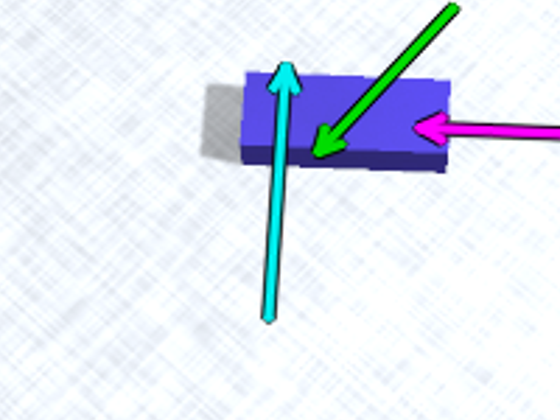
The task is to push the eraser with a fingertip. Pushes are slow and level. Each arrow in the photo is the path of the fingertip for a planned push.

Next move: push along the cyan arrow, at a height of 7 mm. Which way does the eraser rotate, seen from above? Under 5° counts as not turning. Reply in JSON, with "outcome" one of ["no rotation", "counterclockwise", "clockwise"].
{"outcome": "clockwise"}

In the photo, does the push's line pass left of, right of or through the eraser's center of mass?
Left of it

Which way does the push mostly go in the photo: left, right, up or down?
up

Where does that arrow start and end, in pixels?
From [268, 318] to [286, 67]
